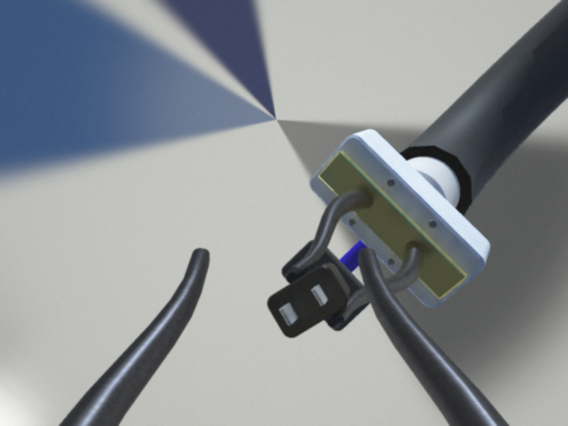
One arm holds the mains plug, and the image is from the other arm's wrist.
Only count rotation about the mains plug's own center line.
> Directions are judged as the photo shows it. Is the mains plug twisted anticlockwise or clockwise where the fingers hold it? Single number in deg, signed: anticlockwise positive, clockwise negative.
-12
